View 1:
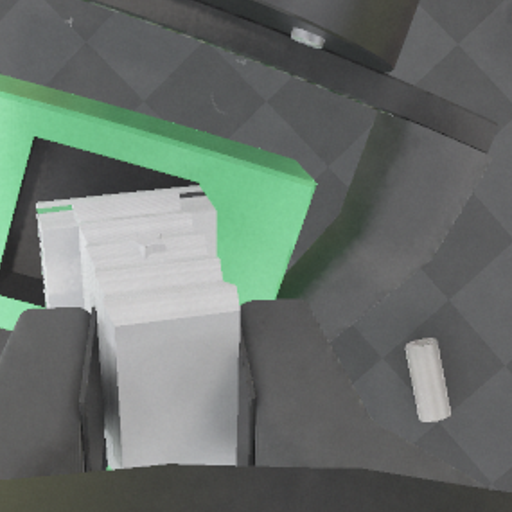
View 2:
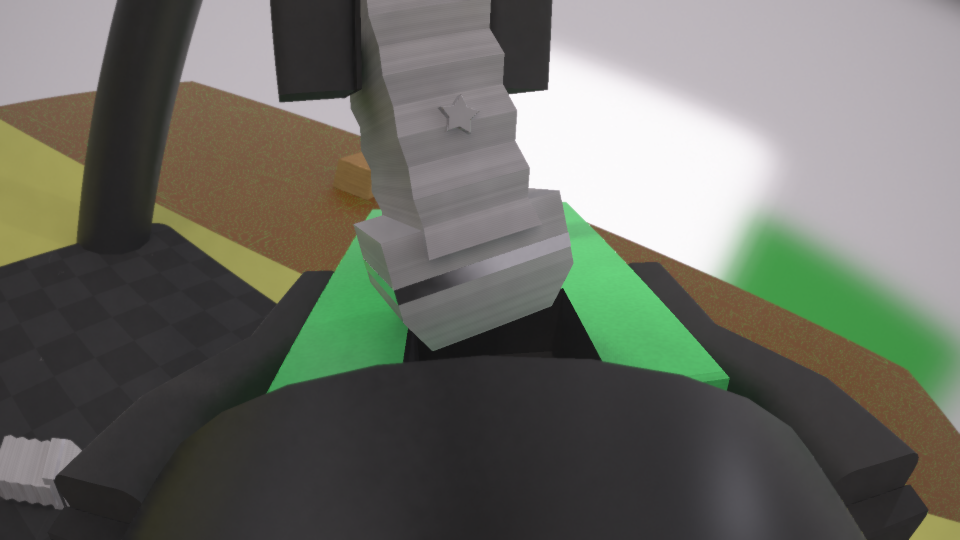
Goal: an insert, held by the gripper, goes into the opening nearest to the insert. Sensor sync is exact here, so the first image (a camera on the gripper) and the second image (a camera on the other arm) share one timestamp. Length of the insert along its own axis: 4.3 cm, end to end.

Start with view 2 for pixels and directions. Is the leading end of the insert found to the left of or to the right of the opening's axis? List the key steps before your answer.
Tip at [470, 310], opening at [495, 326]
Gap along the axis ≈ 2.6 mm
Pushed straight in, it lands at [471, 327]
Its miss has a component of 23.8 px to the left
Scale that way ≈ 6.79 px/mm
Offset = 23.8 / 6.79 = 3.5 mm
Final answer: left
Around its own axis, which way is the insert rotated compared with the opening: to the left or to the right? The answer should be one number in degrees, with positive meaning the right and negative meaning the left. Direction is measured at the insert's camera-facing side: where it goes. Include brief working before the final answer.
Across its tip, its midline runs from [415, 331] to [523, 291]
Matched to the opening, that would run from [413, 324] to [529, 297]
So it's rolled about 20° to the right
Final answer: +20
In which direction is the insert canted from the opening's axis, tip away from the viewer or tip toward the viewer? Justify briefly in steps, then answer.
If it were straight, the insert would be seen about 65° from end-on
It's seen about 70° from end-on
Its tail end leans 70 - 65 = 5° away from the viewer, so its tip points toward the viewer
Final answer: toward
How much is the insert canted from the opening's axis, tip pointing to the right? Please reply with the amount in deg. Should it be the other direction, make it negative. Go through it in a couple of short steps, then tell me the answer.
Tip at [470, 310]
30 mm back along its center line: [420, 104]
If it were straight, that would be at [463, 98]
The difference has a component of 44.3 px to the left
At about 7.6 px/mm, that's 44.3 / 7.6 = 5.8 mm
Its tail end leans asin(5.8 / 30) = 11° that way, so its tip points to the right
Final answer: +11
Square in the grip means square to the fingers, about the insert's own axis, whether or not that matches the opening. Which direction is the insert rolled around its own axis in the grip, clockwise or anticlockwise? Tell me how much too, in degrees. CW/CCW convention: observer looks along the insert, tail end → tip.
0 degrees
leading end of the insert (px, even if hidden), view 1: [115, 251]
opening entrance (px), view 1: [94, 239]
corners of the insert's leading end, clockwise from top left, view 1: [53, 204], [170, 191], [173, 295], [63, 308]
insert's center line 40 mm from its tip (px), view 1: [173, 399]
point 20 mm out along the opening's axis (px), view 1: [90, 282]
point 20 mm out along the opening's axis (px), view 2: [492, 192]
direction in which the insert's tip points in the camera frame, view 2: [0.22, 0.93, 0.28]
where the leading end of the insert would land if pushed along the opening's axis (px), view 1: [115, 246]
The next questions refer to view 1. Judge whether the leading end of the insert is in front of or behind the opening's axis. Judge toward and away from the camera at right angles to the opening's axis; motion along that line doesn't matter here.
behind
